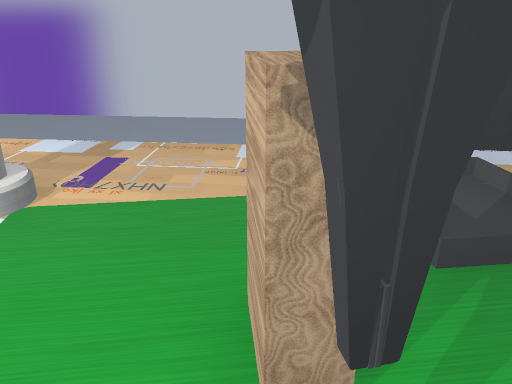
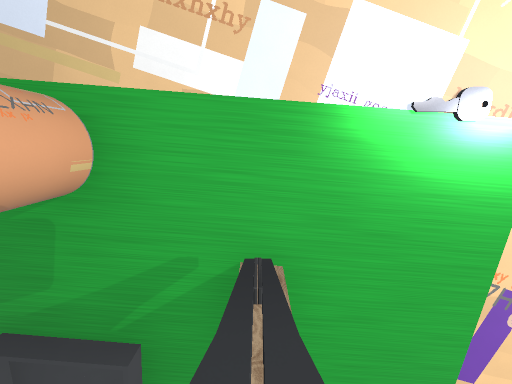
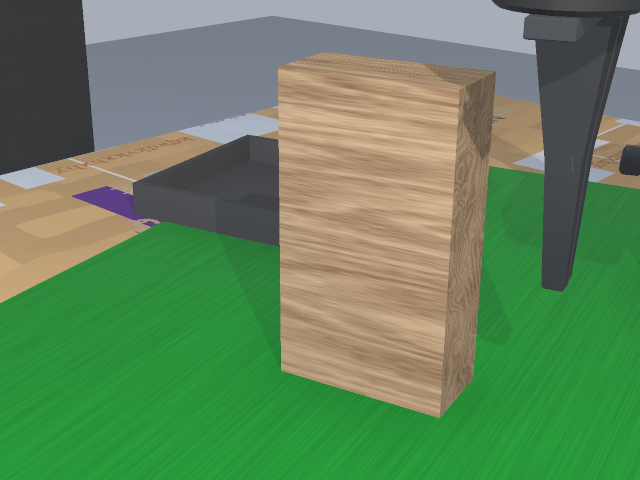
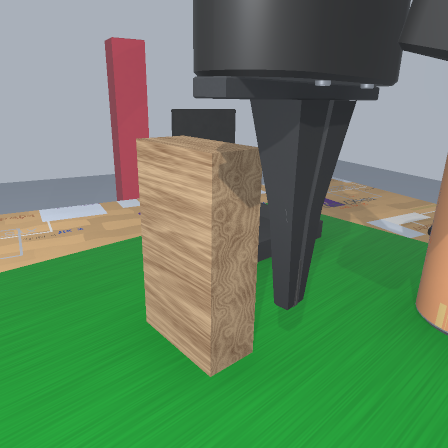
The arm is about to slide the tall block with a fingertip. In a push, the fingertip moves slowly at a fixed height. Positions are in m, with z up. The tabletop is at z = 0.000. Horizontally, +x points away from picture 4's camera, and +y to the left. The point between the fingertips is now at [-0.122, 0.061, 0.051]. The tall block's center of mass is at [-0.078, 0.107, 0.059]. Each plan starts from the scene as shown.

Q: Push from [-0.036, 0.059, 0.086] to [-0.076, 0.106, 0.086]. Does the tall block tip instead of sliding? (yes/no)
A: yes

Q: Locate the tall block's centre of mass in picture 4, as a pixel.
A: [195, 248]

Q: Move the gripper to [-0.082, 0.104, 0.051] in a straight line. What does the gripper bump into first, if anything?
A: The tall block

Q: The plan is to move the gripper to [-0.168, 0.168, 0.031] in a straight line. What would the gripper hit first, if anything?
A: Nothing

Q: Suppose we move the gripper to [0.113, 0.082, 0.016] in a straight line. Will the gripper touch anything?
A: Yes.

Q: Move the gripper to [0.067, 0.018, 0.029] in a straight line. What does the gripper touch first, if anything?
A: Nothing

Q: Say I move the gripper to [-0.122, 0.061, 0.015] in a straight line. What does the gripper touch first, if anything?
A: Nothing
